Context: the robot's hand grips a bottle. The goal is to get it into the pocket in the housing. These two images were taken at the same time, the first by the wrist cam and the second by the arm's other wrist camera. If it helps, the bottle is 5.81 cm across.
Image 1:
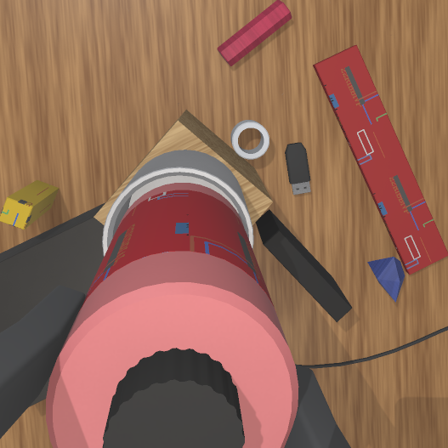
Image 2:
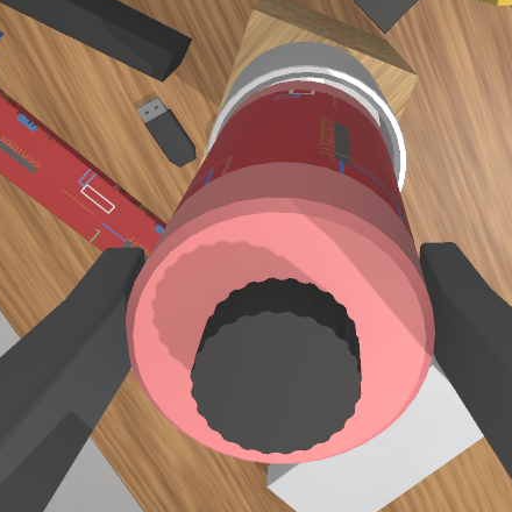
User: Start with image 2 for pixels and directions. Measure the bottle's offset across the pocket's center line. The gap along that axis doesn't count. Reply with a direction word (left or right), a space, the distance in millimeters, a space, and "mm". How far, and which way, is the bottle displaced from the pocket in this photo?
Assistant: left 1.6 mm

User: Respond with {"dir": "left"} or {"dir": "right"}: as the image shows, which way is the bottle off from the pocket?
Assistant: {"dir": "left"}

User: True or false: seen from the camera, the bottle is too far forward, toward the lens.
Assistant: True

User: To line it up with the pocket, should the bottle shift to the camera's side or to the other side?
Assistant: the other side

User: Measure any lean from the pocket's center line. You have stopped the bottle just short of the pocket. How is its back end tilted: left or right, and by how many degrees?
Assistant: Left, 2°

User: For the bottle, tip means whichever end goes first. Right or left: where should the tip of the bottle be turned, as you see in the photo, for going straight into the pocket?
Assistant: left
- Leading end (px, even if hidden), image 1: [181, 245]
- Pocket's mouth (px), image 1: [178, 241]
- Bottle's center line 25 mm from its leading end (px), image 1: [180, 265]
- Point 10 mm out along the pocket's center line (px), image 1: [177, 249]
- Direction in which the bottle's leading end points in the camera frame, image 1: [-0.12, -0.09, 0.99]
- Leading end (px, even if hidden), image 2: [303, 165]
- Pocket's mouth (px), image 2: [307, 166]
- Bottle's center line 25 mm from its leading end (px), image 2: [300, 190]
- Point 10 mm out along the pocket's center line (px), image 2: [308, 175]
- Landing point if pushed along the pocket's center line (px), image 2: [303, 164]
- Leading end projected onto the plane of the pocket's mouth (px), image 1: [181, 244]
